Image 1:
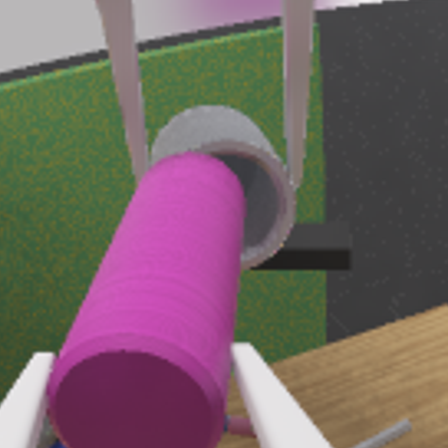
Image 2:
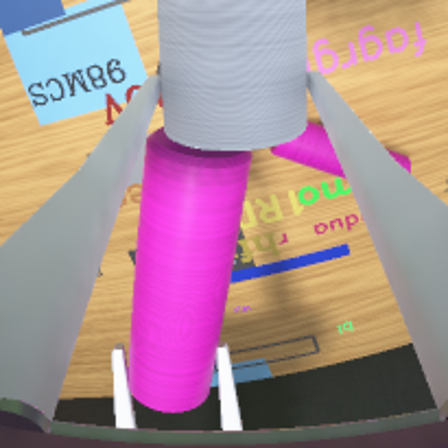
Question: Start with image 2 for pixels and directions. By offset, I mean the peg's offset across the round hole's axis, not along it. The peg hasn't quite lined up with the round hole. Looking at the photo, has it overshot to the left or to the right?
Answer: It has overshot to the left.
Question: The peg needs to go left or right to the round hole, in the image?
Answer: Right
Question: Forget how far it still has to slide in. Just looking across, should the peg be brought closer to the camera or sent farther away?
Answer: farther away
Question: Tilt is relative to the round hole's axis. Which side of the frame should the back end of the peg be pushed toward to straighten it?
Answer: Right
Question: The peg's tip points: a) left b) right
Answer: b
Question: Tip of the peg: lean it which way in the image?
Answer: Left
